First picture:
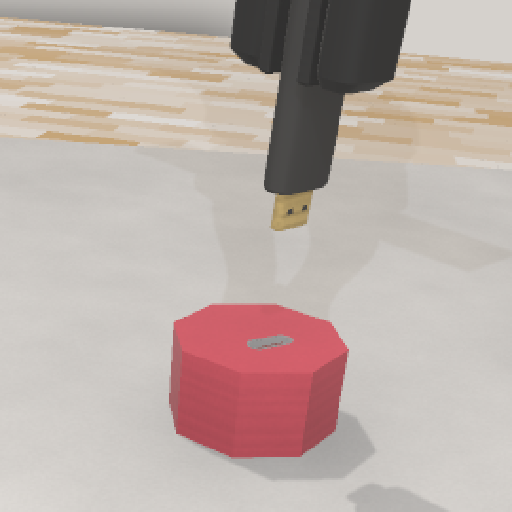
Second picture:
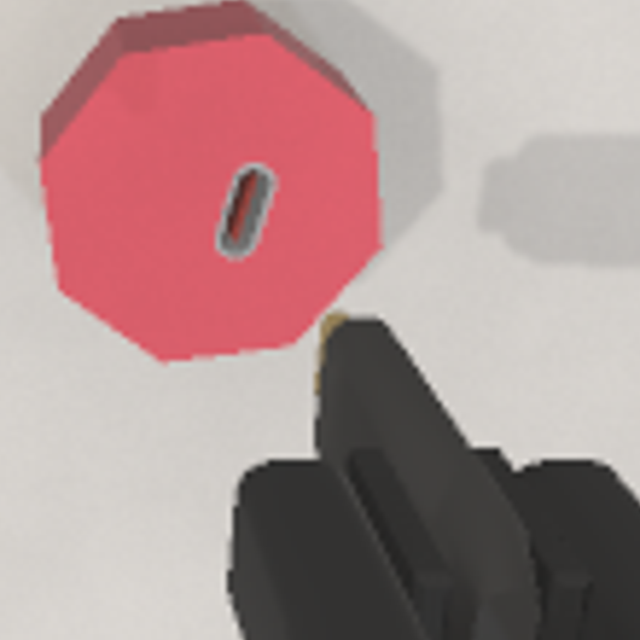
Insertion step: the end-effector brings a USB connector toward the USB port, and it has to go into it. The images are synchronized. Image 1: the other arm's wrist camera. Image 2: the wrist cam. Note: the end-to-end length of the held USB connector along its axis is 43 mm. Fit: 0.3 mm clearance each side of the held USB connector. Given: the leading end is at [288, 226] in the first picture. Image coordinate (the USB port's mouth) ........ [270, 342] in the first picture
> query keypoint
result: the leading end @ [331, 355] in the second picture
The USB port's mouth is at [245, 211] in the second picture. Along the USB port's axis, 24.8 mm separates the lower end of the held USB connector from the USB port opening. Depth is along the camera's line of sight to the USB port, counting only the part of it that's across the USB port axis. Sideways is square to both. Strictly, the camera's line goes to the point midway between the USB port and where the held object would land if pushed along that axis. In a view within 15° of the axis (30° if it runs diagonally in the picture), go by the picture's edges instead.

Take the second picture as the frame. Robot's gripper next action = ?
Tilt the USB connector's rear end 3.2° left and 2.2° toward the camera, pivoting on its leading end. Twist it 12.8° clockwise, as seen from its rear end. Shift the USB connector 2 mm left and 6 mm toward the camera. Then push it straight in.
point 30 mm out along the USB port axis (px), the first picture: [289, 186]
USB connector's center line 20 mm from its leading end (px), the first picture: [309, 106]
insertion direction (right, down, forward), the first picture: [-0.04, 0.85, 0.53]
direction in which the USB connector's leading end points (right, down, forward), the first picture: [-0.08, 0.81, 0.58]
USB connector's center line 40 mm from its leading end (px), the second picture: [486, 627]
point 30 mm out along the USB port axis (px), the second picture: [288, 328]
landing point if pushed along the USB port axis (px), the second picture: [289, 255]
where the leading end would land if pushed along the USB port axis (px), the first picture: [272, 356]
